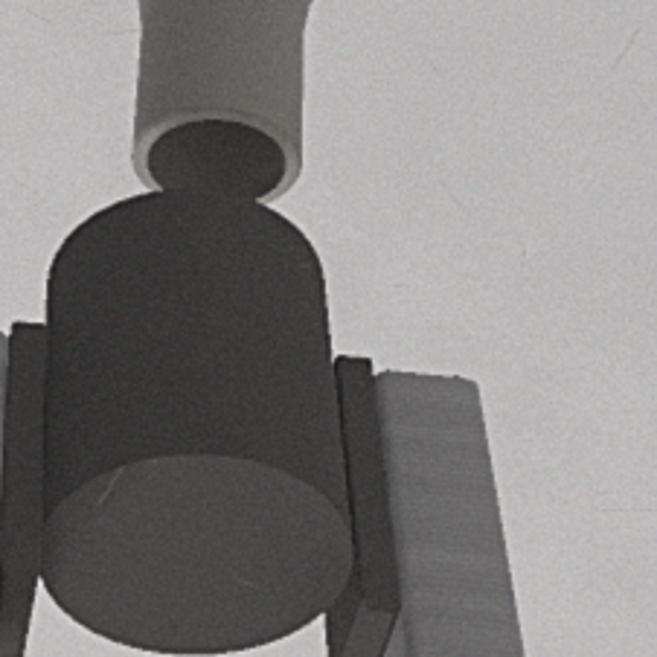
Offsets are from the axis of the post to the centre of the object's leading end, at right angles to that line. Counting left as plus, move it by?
-2 mm
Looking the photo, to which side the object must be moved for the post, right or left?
Right
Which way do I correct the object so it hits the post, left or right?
right
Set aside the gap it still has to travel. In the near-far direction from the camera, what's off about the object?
It's too near the camera.
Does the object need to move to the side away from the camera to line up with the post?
Yes
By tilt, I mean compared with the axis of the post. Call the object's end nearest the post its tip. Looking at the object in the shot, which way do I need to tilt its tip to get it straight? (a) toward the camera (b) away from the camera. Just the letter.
a
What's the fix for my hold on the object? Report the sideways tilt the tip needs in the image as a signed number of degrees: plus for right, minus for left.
4°
